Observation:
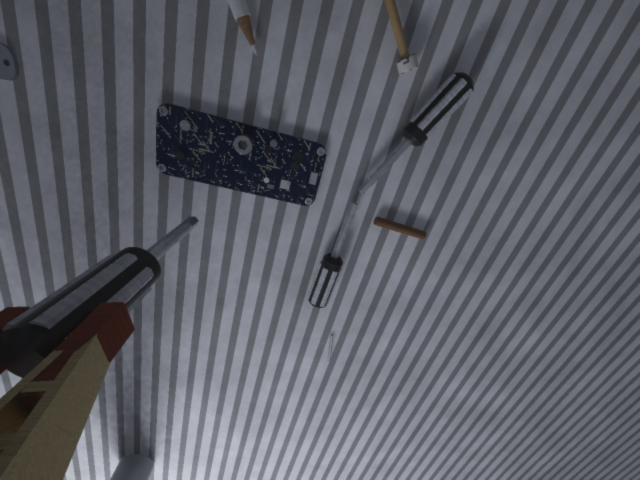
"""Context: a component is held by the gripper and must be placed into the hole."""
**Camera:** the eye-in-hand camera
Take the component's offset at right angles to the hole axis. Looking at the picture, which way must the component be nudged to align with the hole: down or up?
Up
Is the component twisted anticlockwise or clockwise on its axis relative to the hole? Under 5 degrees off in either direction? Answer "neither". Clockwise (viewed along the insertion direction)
Anticlockwise
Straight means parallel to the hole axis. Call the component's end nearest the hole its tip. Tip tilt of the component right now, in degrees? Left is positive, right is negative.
-5°
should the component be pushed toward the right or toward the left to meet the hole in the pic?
toward the right
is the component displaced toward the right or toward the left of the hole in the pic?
toward the left
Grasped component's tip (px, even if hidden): [193, 220]
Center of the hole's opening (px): [242, 145]
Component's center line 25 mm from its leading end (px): [174, 236]
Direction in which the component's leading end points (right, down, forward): [0.03, -0.42, 0.91]
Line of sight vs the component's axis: 33 degrees
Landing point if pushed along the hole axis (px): [217, 195]
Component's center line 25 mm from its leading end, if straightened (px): [178, 237]
